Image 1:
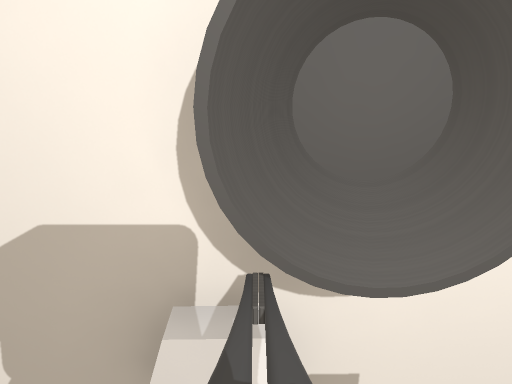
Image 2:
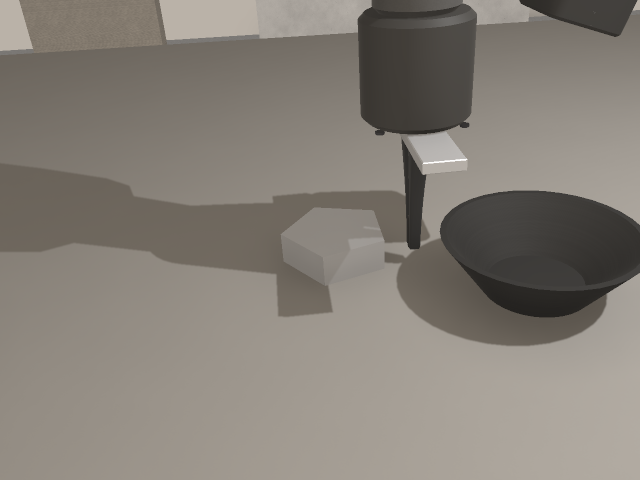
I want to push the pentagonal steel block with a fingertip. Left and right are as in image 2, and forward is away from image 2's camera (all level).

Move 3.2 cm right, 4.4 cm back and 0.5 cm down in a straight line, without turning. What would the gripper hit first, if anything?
The bowl
